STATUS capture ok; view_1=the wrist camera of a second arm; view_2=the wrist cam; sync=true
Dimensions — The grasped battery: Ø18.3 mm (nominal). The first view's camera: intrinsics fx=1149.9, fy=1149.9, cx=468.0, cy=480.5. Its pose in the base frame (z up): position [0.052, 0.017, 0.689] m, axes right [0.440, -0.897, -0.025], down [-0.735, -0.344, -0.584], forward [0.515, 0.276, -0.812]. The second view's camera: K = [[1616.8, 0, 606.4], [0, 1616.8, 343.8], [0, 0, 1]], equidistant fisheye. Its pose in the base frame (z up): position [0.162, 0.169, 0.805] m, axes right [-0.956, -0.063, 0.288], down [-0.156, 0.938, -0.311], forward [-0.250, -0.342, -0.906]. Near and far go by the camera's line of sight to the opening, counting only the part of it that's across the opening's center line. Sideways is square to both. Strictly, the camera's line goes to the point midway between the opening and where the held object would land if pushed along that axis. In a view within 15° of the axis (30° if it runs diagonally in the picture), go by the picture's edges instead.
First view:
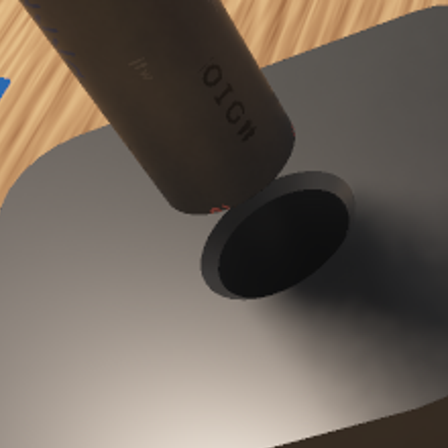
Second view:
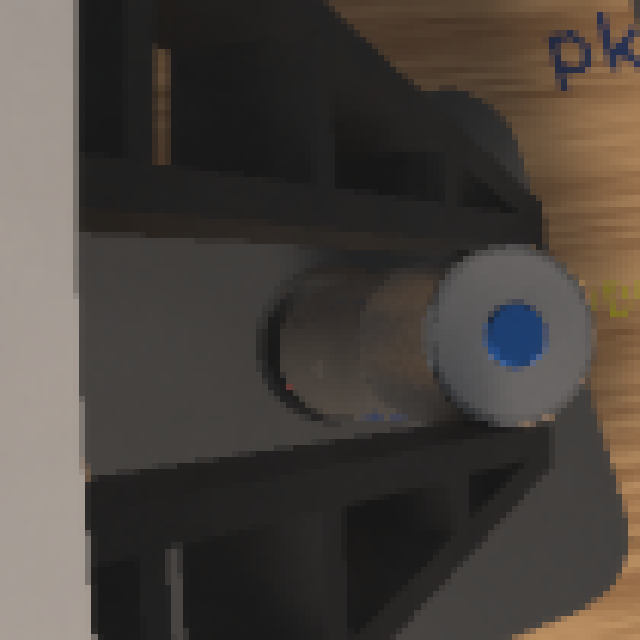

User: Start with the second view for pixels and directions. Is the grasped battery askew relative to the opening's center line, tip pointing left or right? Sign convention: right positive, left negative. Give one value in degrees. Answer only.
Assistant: -1

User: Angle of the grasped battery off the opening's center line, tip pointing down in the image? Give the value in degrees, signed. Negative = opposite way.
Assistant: 2

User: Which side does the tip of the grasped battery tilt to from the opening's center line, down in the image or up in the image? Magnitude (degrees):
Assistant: Down, 2 degrees
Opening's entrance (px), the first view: (276, 233)
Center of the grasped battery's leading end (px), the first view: (230, 162)
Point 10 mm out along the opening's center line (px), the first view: (237, 176)
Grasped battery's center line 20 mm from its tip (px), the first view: (141, 28)
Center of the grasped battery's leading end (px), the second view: (343, 351)
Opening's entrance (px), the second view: (333, 343)
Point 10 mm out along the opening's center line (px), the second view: (350, 343)
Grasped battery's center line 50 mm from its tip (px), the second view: (463, 339)
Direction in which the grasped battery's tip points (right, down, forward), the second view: [-0.41, 0.03, 0.91]
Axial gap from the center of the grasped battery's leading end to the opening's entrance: 11.2 mm
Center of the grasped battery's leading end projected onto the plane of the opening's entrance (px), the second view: (324, 350)
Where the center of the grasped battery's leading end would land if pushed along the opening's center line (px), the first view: (273, 226)
